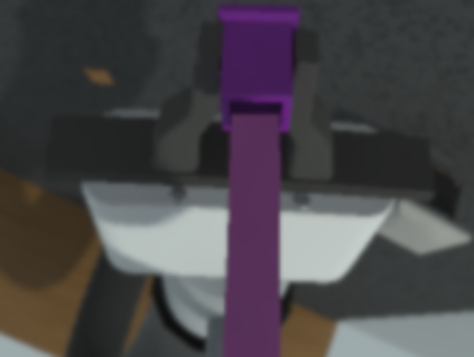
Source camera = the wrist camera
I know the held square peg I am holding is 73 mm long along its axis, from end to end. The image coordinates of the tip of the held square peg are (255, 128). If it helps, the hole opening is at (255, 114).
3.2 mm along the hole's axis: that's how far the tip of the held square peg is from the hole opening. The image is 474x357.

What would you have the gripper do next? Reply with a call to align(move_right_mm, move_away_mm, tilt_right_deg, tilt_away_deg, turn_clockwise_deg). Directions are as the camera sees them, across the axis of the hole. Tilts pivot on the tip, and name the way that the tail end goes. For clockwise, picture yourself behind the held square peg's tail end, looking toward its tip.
align(0.0, 0.0, 0, 6, 0)
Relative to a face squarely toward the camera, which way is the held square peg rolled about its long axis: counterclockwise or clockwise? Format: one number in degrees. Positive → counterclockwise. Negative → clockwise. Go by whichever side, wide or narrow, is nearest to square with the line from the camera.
0
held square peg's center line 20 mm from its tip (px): (253, 215)
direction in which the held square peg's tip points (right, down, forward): [0.01, -0.92, 0.40]
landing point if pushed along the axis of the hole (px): (255, 114)
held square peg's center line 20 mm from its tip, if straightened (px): (253, 219)
